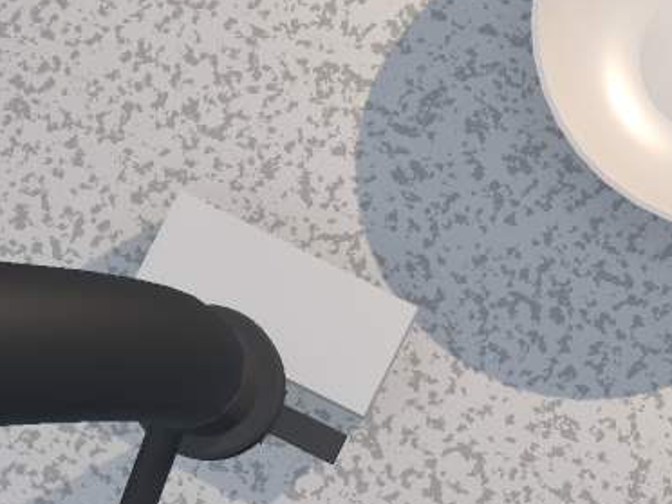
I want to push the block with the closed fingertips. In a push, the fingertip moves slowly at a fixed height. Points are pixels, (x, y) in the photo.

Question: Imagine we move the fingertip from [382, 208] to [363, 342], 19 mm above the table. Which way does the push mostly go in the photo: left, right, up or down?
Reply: down

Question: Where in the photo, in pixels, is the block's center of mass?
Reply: [273, 307]

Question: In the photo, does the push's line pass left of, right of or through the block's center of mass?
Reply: Right of it

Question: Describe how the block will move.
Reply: It slides, and turns clockwise by about 20° (seen from above).
